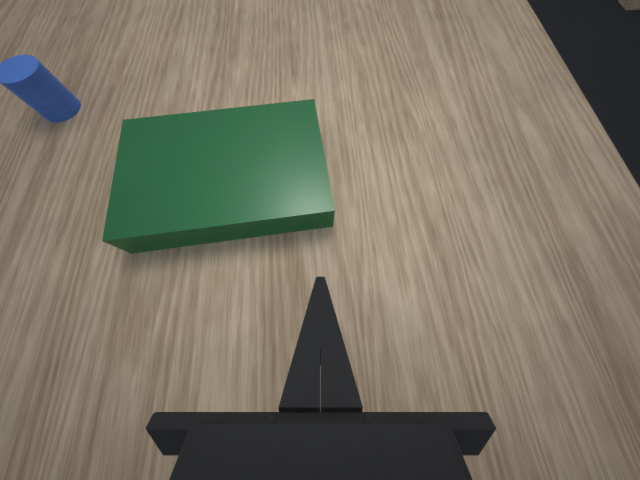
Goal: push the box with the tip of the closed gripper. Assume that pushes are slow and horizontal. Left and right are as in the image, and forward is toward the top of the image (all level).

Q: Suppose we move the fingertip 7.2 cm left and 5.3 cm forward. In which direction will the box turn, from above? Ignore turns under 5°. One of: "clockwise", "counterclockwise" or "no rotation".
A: clockwise

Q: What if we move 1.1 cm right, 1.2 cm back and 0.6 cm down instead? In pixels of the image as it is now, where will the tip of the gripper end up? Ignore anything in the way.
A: (336, 299)

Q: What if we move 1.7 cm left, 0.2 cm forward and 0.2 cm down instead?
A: (297, 278)

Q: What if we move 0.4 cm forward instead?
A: (320, 273)
